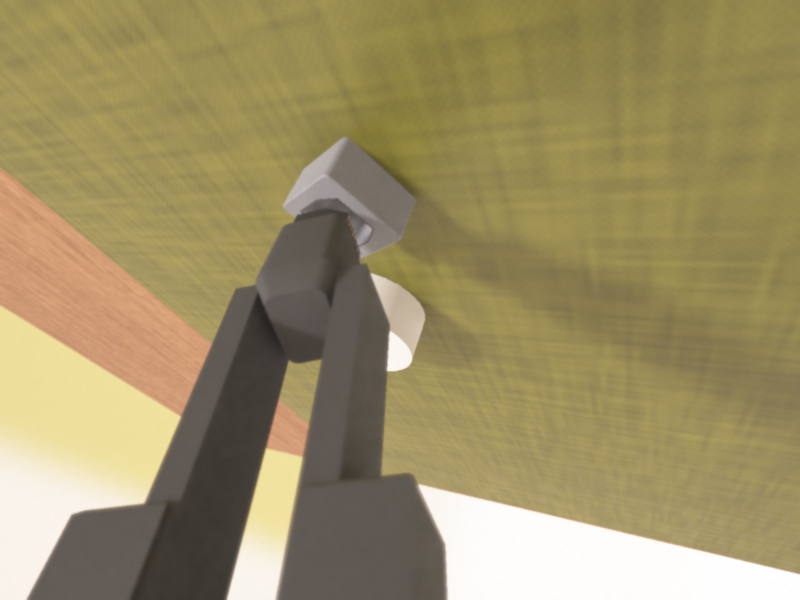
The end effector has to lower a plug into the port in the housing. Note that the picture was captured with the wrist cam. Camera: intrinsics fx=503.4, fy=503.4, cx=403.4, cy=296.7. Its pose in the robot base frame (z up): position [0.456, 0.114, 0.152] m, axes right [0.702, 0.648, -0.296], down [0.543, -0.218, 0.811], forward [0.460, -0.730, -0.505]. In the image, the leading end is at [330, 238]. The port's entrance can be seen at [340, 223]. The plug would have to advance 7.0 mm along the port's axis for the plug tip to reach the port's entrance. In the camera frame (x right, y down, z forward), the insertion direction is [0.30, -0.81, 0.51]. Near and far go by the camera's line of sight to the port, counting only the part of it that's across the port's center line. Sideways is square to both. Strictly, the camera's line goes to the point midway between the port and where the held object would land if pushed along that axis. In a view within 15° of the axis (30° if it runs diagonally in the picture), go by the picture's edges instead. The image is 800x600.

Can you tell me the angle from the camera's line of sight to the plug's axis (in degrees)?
25
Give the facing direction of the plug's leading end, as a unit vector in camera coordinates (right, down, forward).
[-0.01, -0.51, 0.86]
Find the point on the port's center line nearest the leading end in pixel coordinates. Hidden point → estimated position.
[332, 240]
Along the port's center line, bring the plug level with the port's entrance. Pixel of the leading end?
[339, 220]
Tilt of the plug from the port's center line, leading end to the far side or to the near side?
Far side
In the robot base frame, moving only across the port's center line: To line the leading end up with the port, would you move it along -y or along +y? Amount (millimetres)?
1 mm -y
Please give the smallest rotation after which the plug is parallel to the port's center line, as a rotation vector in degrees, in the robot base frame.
[32, 7, 0]
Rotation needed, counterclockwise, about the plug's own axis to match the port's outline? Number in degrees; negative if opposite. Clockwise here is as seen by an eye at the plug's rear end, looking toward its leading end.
30
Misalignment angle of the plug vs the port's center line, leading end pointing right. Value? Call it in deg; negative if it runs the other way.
-4
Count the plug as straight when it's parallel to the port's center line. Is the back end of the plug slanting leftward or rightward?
It slants rightward.
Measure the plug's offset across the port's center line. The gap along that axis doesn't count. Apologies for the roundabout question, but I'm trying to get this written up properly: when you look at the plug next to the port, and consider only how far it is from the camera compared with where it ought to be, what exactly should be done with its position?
Move it farther from the camera
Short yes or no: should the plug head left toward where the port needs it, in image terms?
No
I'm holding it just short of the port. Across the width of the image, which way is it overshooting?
To the left.
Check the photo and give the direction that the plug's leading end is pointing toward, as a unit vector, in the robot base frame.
[0.11, -0.52, -0.85]
